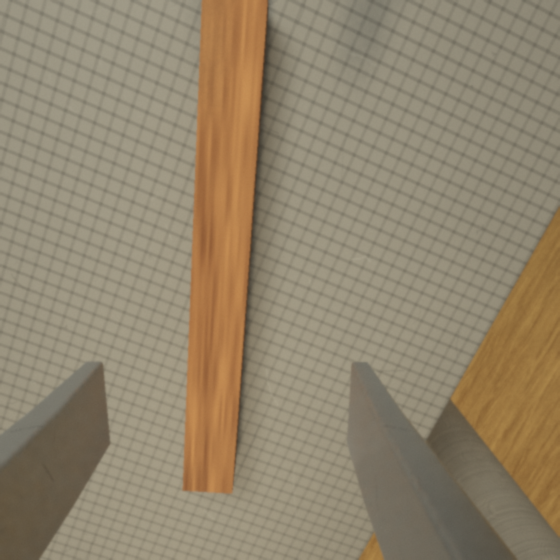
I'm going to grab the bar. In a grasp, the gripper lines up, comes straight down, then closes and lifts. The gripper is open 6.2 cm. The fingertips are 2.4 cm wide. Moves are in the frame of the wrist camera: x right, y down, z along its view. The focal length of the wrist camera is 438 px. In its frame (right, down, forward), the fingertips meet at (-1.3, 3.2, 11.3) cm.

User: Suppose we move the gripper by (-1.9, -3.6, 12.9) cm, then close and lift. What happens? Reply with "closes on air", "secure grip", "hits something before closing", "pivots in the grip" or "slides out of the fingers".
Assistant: secure grip
